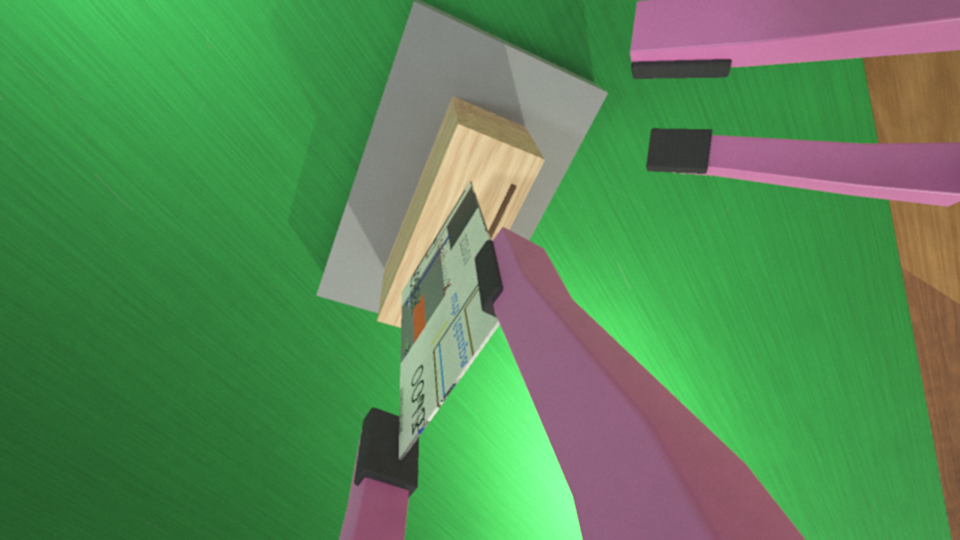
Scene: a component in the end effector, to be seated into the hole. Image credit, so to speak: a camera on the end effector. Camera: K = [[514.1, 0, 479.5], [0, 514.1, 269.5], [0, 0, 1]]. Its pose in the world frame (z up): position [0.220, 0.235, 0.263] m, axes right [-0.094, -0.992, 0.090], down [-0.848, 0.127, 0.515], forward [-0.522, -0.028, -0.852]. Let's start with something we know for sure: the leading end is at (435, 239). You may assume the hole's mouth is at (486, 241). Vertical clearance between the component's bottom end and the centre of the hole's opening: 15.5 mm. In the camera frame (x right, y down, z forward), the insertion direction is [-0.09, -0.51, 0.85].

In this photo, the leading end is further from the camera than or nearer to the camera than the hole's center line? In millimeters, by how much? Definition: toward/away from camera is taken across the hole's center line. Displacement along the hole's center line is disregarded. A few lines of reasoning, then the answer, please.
Leading end at (435, 239), hole at (486, 241)
Gap along the axis ≈ 15.5 mm
Pushed straight in, it lands at (434, 221)
Its miss has a component of 26.0 px nearer to the camera
Scale that way ≈ 2.12 px/mm
Offset = 26.0 / 2.12 = 12.3 mm
Final answer: 12.3 mm nearer

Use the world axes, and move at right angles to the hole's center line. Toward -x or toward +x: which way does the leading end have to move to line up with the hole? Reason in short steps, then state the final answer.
Move to the right ≈ 20.7 mm, along [0.00, -1.00, 0.00]
Move further from the camera ≈ 12.3 mm, along [-1.00, 0.00, 0.00]
x: 20.7 × 0.0 + 12.3 × -1.0 = -12.3 mm
Final answer: -x

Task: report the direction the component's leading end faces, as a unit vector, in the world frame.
[-0.04, 0.04, -1.00]

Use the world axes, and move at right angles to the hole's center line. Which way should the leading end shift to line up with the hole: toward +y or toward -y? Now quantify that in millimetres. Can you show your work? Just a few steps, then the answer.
Move to the right ≈ 20.7 mm, along [0.00, -1.00, 0.00]
Move further from the camera ≈ 12.3 mm, along [-1.00, 0.00, 0.00]
y: 20.7 × -1.0 + 12.3 × 0.0 = -20.7 mm
Final answer: 20.7 mm -y

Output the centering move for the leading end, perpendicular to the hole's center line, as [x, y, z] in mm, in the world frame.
[-12.3, -20.7, 0.0]

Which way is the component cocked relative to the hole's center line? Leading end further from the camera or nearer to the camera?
further

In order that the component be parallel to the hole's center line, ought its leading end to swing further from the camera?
no

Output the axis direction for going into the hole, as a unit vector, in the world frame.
[0.00, 0.00, -1.00]

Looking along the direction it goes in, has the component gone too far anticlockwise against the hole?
No

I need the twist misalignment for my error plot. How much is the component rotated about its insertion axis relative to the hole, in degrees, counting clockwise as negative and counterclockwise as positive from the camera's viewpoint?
-8°

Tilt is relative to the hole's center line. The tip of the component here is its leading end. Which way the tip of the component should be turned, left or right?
It should be turned to the right.

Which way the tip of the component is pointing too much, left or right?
It points too much to the left.
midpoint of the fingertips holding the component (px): (444, 348)
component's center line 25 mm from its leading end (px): (438, 269)
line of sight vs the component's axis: 25 degrees
